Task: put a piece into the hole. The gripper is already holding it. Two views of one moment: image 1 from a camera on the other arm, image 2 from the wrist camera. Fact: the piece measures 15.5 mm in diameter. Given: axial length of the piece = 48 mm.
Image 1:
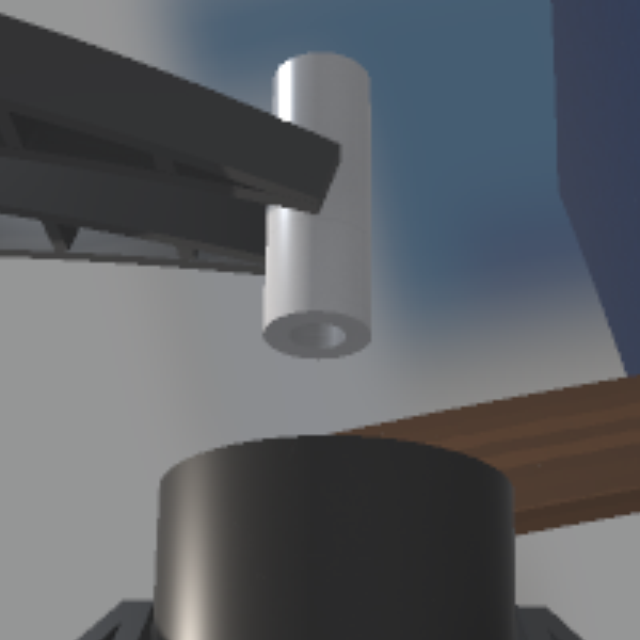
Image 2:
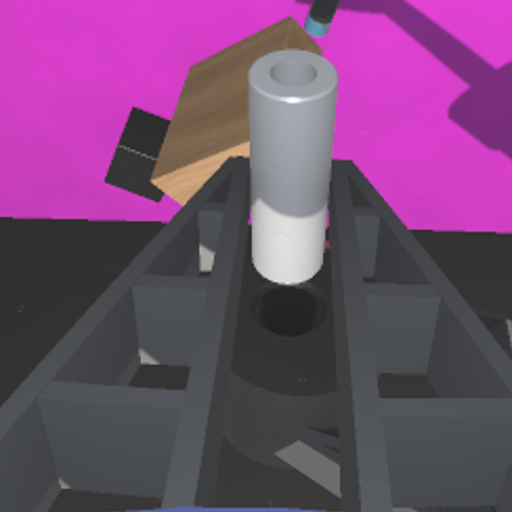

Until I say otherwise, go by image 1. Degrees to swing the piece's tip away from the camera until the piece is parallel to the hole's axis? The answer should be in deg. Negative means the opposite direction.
1
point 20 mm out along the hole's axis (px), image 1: (351, 365)
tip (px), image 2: (287, 256)

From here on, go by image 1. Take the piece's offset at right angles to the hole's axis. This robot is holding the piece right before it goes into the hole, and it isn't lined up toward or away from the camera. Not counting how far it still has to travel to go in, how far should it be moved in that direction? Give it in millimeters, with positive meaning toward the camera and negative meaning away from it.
+1.4 mm

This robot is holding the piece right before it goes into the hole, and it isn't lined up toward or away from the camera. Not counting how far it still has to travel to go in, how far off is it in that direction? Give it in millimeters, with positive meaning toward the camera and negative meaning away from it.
-1.4 mm
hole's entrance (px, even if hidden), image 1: (350, 501)
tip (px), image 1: (317, 336)
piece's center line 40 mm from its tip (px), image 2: (292, 108)
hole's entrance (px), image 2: (289, 307)
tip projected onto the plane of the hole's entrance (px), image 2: (282, 322)

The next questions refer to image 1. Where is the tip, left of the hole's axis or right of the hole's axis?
left

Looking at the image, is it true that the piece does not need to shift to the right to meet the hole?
No
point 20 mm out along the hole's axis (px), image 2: (293, 254)
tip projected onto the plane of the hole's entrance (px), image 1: (314, 503)
